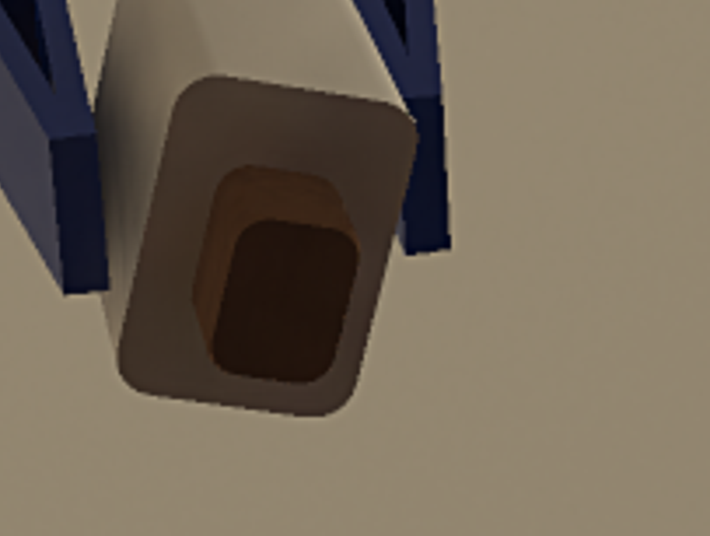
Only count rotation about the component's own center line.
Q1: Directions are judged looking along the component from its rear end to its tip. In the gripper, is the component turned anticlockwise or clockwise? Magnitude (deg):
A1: Anticlockwise, 17°

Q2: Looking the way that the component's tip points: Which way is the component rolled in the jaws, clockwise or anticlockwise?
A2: Anticlockwise

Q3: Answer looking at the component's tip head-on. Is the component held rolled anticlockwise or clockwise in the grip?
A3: Clockwise
